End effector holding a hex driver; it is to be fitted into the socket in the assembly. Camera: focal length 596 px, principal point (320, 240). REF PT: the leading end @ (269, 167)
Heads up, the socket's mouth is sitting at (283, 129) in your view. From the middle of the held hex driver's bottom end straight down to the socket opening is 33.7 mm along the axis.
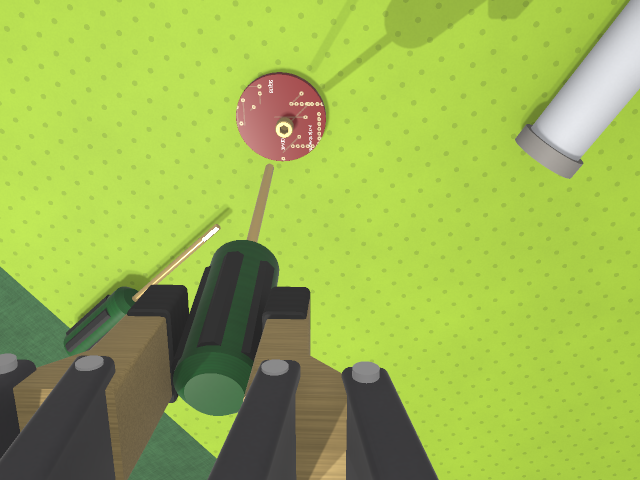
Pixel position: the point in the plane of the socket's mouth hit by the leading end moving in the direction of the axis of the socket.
(279, 134)
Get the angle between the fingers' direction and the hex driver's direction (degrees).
15.6
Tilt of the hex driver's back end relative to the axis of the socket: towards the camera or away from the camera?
away
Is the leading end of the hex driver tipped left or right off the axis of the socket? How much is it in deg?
1.0° left
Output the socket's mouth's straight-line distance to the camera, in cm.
25.0 cm
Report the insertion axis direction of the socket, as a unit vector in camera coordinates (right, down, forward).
[0.04, -0.51, 0.86]
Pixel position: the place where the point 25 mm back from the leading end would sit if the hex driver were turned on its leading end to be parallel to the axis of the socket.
(261, 197)
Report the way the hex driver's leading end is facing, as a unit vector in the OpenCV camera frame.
[0.03, -0.54, 0.84]
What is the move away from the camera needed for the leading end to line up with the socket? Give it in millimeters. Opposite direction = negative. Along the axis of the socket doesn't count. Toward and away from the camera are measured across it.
-2.4
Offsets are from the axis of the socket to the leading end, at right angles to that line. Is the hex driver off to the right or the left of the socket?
It's off to the left.
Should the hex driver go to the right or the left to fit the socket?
It should go to the right.
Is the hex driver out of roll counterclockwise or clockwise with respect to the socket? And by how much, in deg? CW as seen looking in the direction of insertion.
Hard to tell from this view: probably between 5.0° clockwise and 26.0° counterclockwise. A closer look or another angle would help.
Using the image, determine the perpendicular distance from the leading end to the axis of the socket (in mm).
2.7
